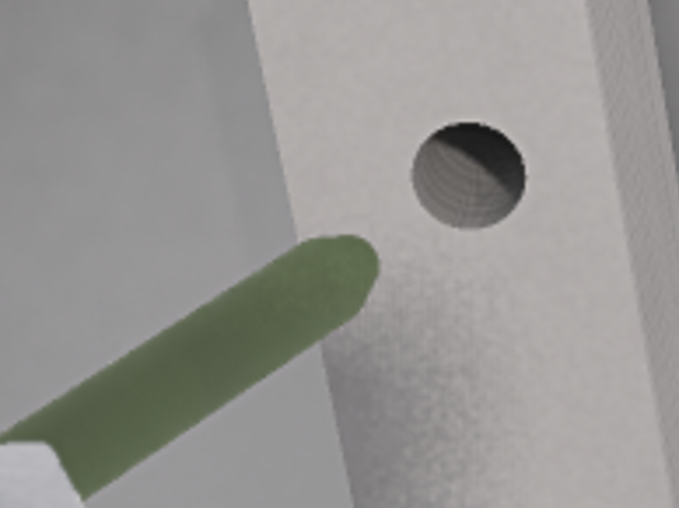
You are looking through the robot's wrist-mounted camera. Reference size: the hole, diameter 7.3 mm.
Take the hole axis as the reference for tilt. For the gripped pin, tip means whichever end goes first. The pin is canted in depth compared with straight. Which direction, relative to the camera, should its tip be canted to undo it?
Away from the camera

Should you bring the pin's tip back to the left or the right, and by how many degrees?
The left, 18°

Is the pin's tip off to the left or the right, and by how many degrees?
The right, 18°

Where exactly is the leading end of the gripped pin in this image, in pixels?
(354, 262)

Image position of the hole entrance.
(468, 176)

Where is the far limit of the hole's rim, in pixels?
(446, 224)

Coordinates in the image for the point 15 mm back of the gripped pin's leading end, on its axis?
(221, 349)

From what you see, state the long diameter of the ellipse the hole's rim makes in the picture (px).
115

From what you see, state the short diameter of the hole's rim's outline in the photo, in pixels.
106

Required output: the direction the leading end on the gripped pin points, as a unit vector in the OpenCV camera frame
[0.63, -0.37, 0.68]

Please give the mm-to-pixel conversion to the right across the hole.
15.7

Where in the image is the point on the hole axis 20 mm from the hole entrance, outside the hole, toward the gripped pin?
(422, 285)

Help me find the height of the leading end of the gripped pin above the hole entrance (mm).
18.5

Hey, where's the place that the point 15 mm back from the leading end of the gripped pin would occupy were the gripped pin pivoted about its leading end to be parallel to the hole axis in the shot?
(309, 354)

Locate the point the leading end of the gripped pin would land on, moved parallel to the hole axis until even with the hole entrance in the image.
(401, 164)
